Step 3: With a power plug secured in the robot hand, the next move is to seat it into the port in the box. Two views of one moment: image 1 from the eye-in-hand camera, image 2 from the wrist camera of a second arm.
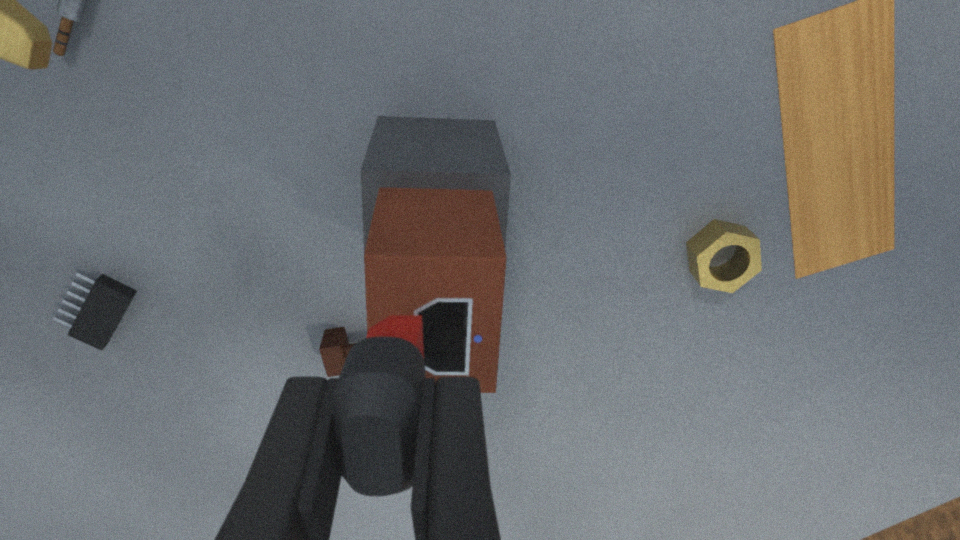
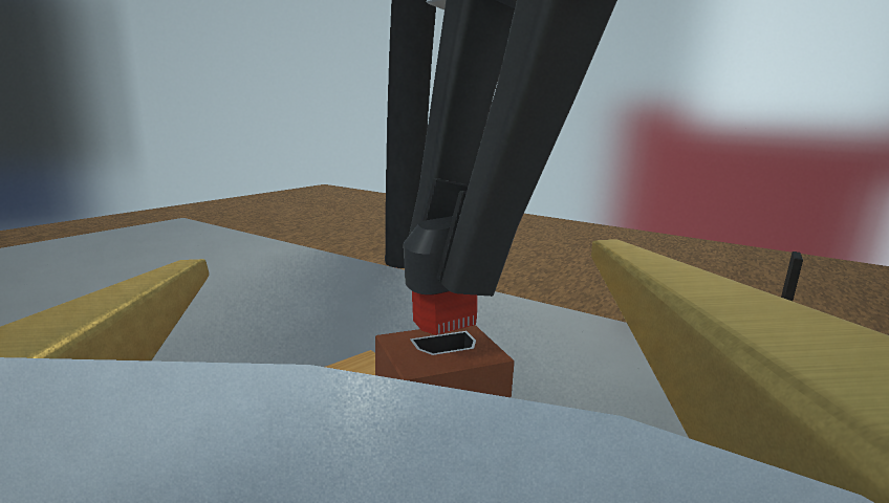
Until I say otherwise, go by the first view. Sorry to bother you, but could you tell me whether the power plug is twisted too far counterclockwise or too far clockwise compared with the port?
Counterclockwise
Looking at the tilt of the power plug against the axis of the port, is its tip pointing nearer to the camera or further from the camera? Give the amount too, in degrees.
further, 5°
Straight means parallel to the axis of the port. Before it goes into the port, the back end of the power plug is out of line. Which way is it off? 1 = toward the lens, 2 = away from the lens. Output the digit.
1
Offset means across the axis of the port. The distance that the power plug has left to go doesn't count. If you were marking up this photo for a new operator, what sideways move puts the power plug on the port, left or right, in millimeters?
Right, 10.4 mm
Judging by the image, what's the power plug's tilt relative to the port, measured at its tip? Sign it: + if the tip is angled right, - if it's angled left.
4°
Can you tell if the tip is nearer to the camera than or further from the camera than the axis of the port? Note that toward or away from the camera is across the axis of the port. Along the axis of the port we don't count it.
nearer
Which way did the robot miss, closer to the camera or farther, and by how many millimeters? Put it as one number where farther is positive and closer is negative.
-3.6 mm
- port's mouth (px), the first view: (442, 337)
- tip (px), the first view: (397, 355)
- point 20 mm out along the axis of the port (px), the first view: (442, 388)
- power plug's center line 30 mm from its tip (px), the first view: (377, 438)
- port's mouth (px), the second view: (445, 343)
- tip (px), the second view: (448, 322)
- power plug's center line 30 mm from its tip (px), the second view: (447, 238)
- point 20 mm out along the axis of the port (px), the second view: (448, 291)
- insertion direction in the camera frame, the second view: [-0.04, 0.96, 0.28]
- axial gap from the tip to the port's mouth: 0.0132 m
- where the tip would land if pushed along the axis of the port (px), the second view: (446, 357)
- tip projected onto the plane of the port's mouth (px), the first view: (400, 324)
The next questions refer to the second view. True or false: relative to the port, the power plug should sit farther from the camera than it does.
True
